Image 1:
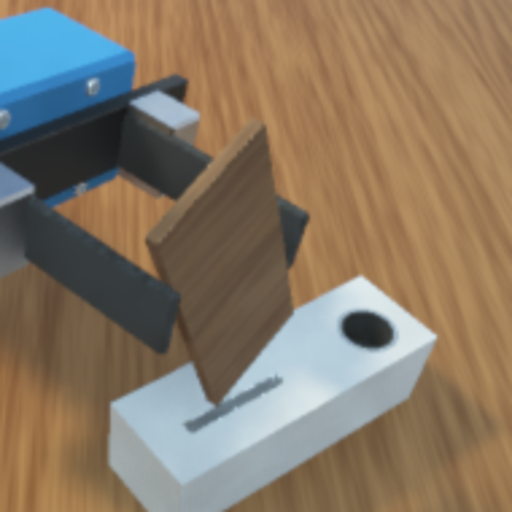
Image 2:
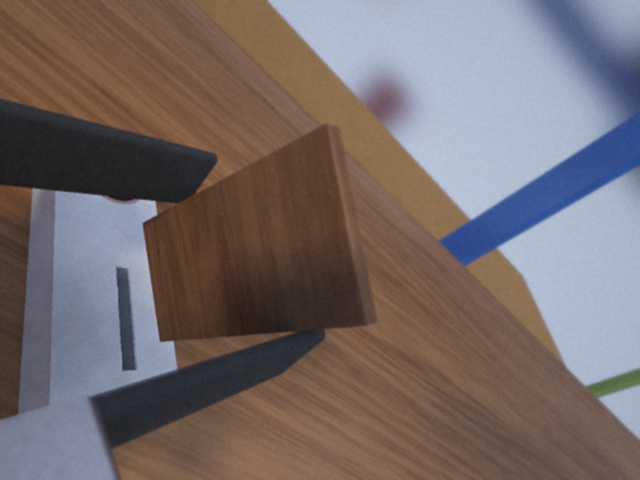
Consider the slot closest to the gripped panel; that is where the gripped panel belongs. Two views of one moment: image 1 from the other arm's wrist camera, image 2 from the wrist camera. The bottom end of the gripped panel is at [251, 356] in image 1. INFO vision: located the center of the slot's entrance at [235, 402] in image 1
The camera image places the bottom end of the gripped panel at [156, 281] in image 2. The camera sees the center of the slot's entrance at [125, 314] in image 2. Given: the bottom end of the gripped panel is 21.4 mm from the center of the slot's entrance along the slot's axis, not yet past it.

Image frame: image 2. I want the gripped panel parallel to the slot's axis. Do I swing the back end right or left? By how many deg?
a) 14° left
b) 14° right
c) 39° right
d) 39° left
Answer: a
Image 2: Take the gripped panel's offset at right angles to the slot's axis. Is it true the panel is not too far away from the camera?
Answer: No
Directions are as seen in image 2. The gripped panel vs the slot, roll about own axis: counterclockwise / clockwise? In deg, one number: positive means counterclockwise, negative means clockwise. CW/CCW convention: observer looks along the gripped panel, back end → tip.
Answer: +12
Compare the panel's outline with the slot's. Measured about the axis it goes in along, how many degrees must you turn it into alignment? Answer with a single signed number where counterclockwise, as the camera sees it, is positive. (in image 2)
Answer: -12 degrees
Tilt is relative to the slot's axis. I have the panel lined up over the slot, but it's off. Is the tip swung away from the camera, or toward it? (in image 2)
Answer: Away from the camera.
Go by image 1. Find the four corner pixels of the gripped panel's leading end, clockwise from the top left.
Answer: [284, 308], [294, 313], [216, 407], [206, 401]
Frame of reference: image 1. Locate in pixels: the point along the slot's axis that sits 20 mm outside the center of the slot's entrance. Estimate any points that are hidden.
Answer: [244, 360]
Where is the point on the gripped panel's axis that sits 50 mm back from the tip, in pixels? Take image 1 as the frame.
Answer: [225, 257]
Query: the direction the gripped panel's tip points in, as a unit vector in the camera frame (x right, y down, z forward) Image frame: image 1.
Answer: [0.25, 0.44, 0.86]
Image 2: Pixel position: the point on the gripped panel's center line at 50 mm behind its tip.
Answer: [255, 251]
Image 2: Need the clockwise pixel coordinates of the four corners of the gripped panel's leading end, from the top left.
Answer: [141, 223], [153, 223], [171, 339], [159, 342]
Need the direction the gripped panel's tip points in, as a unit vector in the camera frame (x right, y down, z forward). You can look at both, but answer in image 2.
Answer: [-0.75, 0.20, 0.63]
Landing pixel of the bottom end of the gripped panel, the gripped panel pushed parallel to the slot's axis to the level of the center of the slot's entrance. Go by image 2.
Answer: [128, 310]
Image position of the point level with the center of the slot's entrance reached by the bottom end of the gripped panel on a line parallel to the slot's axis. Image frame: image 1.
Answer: [240, 402]
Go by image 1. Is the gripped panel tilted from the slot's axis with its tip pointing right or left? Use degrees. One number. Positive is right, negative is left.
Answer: +13
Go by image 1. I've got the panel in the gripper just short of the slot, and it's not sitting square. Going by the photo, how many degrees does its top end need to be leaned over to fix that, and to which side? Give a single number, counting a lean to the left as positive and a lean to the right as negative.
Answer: -13°
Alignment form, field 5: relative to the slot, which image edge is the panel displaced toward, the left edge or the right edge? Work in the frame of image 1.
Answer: Right edge
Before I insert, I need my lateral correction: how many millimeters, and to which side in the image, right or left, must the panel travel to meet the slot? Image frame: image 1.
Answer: 1.7 mm, left
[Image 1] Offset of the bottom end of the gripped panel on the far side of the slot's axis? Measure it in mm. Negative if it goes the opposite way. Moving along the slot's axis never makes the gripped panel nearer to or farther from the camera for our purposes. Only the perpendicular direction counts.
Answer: +0.6
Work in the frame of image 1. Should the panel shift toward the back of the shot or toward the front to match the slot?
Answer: Toward the front
